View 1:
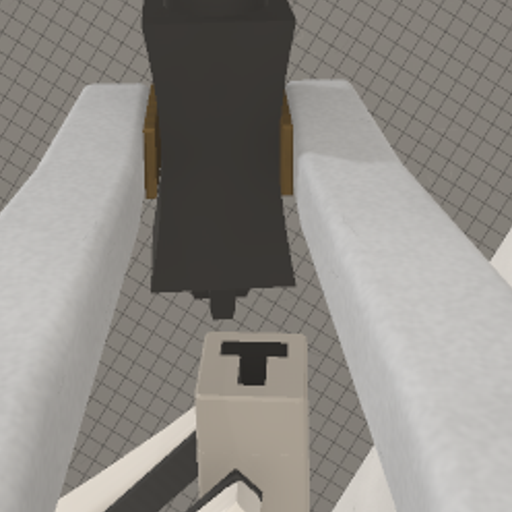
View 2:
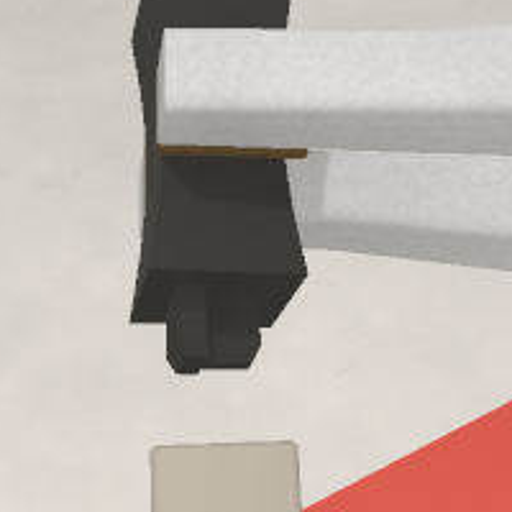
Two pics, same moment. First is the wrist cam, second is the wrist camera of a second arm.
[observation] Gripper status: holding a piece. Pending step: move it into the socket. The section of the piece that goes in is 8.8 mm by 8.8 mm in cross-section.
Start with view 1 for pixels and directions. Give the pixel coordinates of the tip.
(221, 303)

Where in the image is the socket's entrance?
(253, 362)

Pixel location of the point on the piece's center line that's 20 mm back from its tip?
(218, 165)

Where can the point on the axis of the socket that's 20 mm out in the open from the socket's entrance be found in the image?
(249, 225)

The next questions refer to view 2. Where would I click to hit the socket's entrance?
(222, 455)

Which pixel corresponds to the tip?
(215, 366)

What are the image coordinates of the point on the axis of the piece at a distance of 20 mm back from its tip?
(212, 184)

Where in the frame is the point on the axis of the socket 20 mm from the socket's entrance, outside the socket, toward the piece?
(214, 269)

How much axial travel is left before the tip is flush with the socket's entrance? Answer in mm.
8.3 mm

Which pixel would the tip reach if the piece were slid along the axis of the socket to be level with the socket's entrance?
(218, 448)

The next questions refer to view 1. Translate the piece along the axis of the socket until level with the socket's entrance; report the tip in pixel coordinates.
(223, 359)

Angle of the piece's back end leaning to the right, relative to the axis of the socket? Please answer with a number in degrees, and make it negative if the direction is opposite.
1

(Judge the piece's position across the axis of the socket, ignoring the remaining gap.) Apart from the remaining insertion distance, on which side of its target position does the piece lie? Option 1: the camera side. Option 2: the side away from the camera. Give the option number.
2

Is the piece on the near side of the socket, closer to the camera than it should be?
No

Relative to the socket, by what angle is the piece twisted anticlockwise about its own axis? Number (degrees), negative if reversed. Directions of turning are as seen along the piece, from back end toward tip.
8

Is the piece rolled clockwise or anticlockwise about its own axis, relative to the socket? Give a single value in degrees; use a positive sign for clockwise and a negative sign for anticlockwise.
-8

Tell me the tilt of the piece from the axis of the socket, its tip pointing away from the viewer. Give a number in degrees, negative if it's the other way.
1

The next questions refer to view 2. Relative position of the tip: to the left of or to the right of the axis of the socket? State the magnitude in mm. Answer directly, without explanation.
0.3 mm left
